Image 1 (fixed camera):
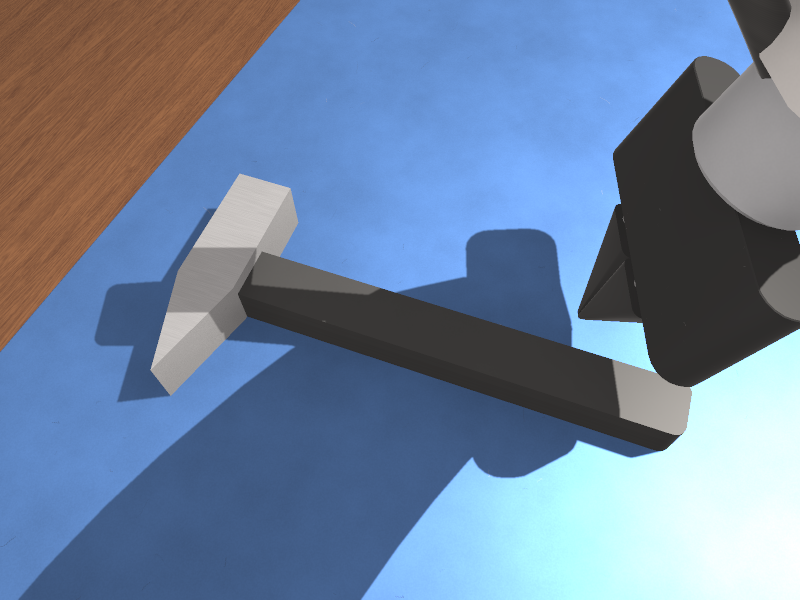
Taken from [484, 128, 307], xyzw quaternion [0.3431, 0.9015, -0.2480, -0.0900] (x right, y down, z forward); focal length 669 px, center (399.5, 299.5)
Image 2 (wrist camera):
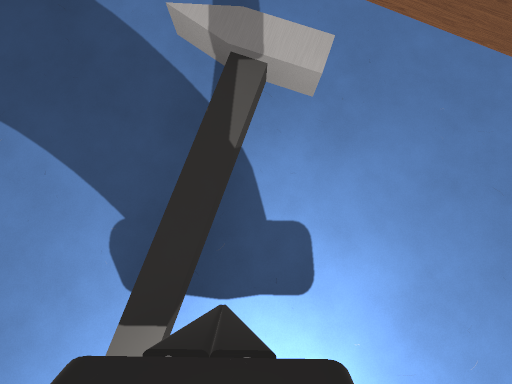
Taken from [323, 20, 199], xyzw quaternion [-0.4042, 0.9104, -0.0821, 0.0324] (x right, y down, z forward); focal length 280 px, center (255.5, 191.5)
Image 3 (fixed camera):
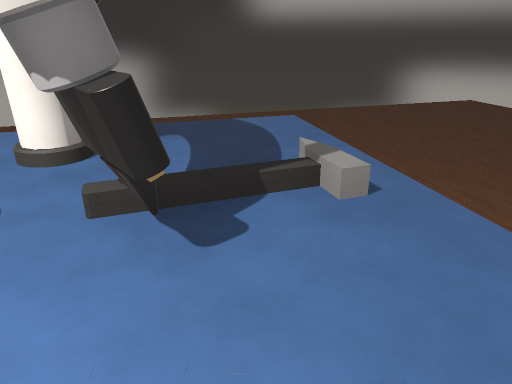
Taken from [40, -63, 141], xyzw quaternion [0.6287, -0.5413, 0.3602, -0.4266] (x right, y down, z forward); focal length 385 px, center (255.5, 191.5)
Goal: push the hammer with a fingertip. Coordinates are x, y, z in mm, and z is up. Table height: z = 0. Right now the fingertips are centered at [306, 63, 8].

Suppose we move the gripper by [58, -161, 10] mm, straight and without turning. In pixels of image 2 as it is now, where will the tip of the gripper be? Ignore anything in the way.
[340, 83]

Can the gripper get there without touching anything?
Yes
